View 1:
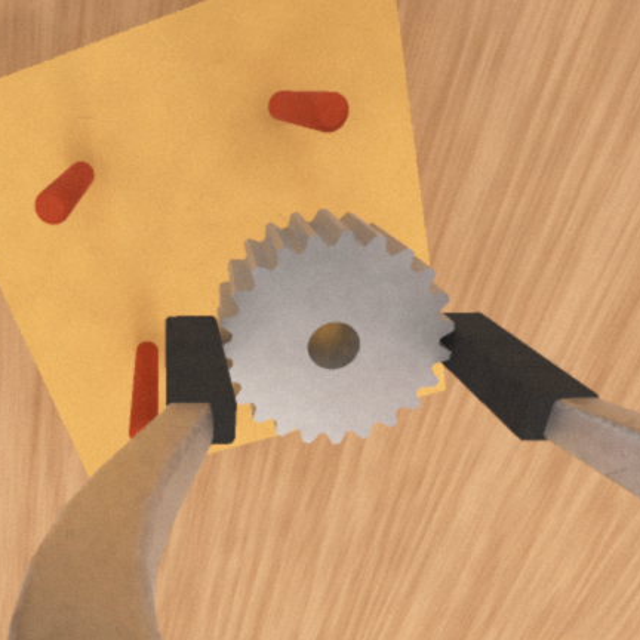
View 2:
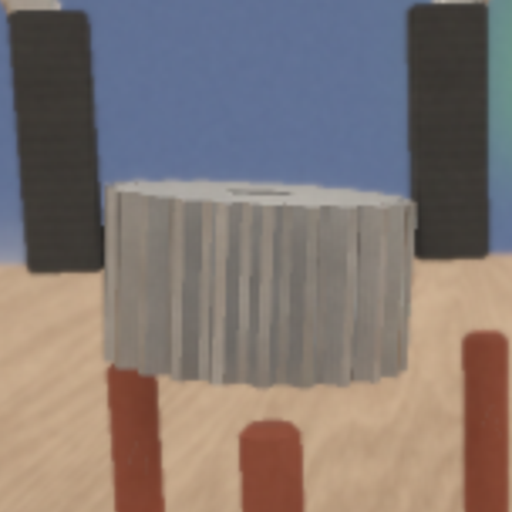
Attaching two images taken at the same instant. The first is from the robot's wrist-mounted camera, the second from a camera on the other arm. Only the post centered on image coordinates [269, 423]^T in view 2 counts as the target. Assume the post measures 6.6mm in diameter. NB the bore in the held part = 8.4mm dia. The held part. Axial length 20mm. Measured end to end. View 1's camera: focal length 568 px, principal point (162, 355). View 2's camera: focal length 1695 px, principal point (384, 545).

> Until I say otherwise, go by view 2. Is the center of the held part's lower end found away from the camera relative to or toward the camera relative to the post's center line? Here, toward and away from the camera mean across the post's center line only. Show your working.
View 2: leading end at (255, 360), post at (269, 423)
View 1: leading end at (312, 306), post at (331, 112)
Let g be the gap along the axis, d the offset away from view 2's camera, and s the offset to the right in view 2
s ≈ -1.3 mm
In view 2 it looks 7.8 mm out along the axis: 0.98 g + 0.18 d = 7.8
In view 1 it looks 34.6 mm across the axis (down is positive): 0.99 d + 0.1 s = 34.6
Solving: g = 1.5 mm, d = 35.1 mm
Final answer: Away
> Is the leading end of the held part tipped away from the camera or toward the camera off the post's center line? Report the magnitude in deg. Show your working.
If it were straight, the held part would be seen about 82° from end-on
It's seen about 80° from end-on
Its rear end leans 82 - 80 = 2° toward the camera, so its leading end points away from the camera
Final answer: Away, 2 deg
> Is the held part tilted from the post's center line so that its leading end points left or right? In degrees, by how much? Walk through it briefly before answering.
Leading end at (255, 360)
20 mm back along its center line: (261, 195)
If it were straight, that would be at (248, 195)
The difference has a component of 12.6 px right
At about 8.32 px/mm, that's 12.6 / 8.32 = 1.5 mm
Its rear end leans asin(1.5 / 20) = 4° that way, so its leading end points left
Final answer: Left, 4 deg
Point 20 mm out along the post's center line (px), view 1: (370, 118)
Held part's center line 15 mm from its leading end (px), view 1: (327, 334)
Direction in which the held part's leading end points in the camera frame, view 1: [0.07, -0.40, 0.91]
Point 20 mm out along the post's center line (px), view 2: (261, 228)
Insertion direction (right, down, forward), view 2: [0.02, 0.97, 0.25]
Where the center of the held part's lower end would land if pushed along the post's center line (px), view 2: (256, 373)
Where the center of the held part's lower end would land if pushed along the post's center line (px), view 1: (310, 303)
